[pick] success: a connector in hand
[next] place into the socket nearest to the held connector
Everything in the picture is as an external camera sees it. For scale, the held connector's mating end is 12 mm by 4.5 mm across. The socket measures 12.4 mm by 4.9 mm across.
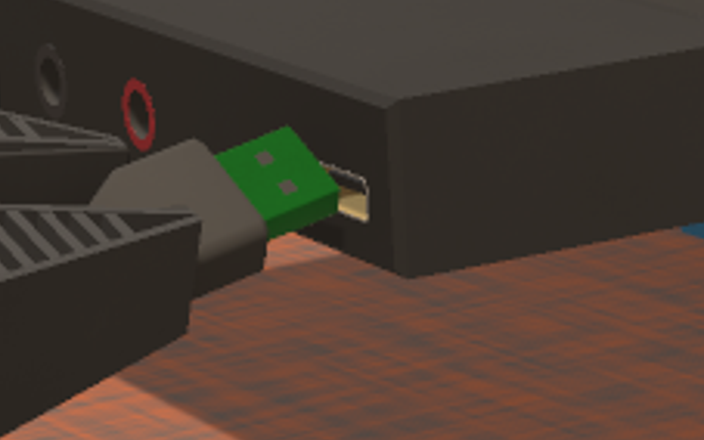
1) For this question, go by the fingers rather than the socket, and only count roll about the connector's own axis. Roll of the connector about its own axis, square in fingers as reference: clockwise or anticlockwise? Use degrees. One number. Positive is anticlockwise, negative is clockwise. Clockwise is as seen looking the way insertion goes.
-23
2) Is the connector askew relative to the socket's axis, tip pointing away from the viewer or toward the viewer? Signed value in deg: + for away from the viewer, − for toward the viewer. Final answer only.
-1
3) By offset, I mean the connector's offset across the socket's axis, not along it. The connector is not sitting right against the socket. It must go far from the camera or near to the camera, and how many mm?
Near to the camera, by 3 mm.
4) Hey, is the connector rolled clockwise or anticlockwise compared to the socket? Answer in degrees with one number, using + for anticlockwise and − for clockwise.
-34
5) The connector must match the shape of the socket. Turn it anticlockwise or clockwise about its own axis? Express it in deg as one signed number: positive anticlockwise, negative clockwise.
34
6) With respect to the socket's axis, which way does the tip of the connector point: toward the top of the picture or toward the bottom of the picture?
up
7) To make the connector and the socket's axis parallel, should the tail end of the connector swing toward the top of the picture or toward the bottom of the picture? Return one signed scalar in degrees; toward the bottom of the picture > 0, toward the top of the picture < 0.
-11
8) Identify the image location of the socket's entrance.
[341, 191]
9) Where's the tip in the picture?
[313, 168]
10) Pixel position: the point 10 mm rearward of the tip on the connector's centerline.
[244, 197]
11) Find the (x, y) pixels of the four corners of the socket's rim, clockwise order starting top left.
[316, 163], [365, 180], [367, 220], [319, 202]
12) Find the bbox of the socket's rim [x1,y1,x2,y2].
[316, 163, 367, 220]
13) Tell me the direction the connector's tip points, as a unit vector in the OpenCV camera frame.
[0.84, -0.37, 0.41]
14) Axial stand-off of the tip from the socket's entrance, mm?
2 mm
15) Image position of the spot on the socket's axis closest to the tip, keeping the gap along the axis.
[329, 193]
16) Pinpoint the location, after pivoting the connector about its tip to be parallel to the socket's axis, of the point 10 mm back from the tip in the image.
[241, 181]
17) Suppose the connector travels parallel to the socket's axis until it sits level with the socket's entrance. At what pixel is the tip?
[326, 166]
